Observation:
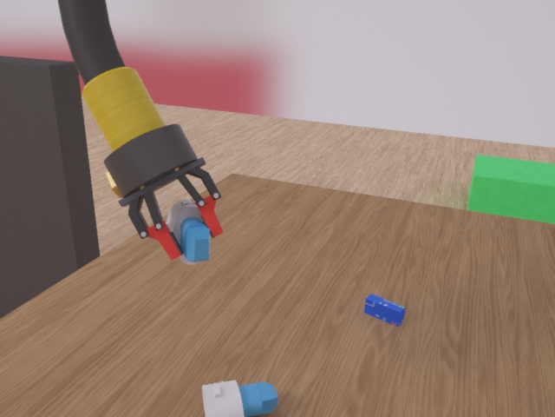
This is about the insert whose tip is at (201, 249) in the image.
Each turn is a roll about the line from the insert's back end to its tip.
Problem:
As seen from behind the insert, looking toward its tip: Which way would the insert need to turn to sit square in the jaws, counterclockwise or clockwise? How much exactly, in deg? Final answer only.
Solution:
clockwise, 29°
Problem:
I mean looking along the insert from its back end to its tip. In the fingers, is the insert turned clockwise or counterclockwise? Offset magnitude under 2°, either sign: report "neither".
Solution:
counterclockwise
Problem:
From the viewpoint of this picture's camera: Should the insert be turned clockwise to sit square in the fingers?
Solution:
no
